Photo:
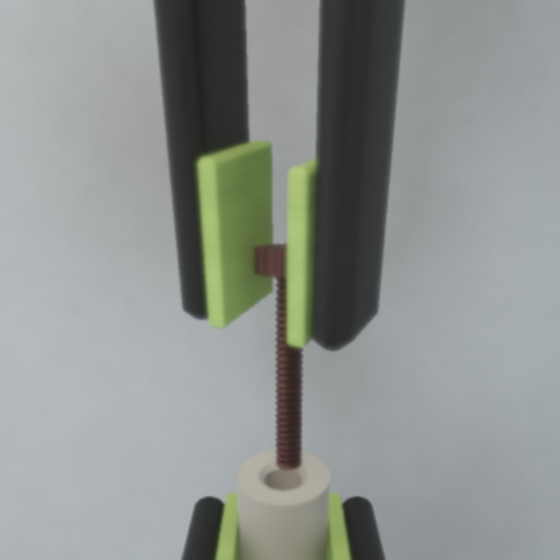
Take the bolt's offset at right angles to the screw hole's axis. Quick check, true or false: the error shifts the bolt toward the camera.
False
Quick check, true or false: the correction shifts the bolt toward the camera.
True
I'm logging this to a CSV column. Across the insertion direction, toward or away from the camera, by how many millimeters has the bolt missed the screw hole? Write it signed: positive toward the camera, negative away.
-2.0
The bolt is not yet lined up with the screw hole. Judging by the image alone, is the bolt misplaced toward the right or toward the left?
Toward the right
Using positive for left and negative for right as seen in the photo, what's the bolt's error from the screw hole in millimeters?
-0.8 mm
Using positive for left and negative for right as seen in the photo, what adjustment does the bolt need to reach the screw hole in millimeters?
+0.8 mm
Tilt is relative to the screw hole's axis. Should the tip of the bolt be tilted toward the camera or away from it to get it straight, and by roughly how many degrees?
Away from the camera, 9°
